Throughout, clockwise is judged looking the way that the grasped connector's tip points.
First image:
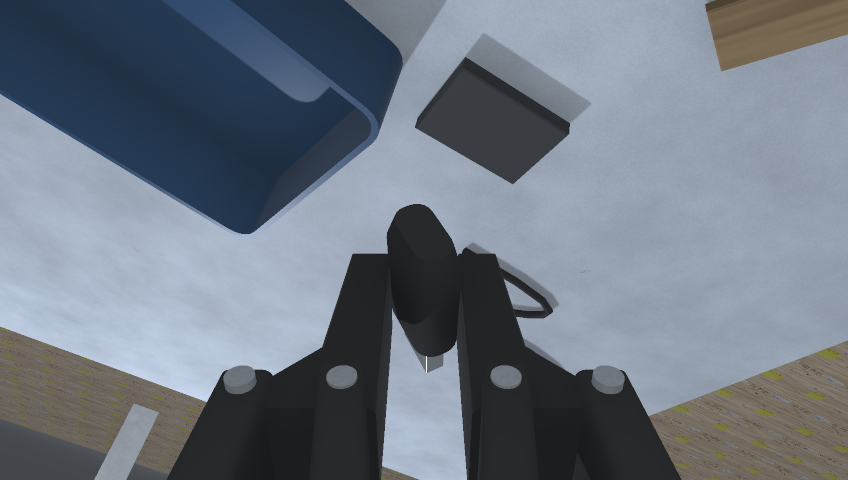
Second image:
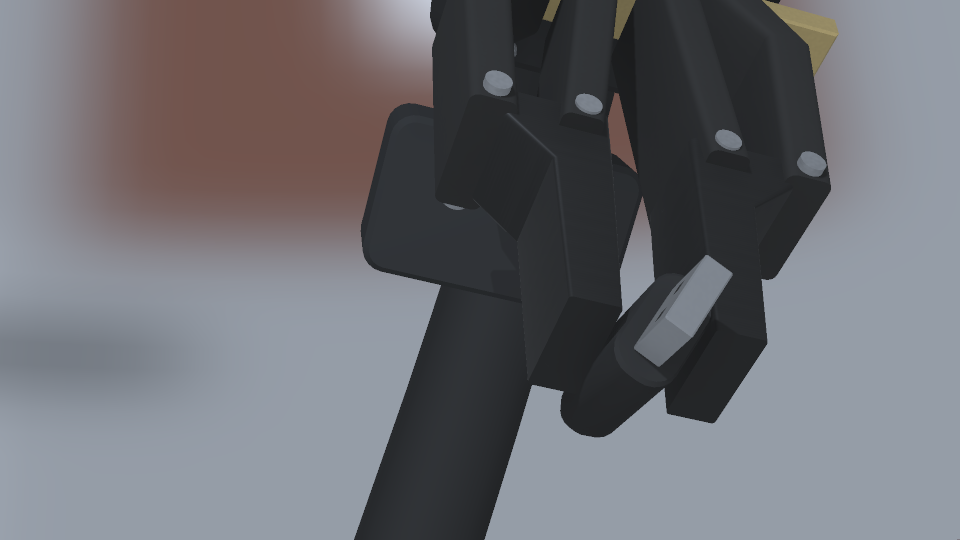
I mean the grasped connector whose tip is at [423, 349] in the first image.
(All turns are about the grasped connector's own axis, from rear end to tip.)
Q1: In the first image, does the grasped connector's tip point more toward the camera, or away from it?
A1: Away
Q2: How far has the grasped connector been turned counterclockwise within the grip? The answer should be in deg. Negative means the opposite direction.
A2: 27
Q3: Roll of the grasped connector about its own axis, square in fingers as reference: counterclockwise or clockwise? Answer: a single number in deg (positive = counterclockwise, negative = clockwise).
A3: 27
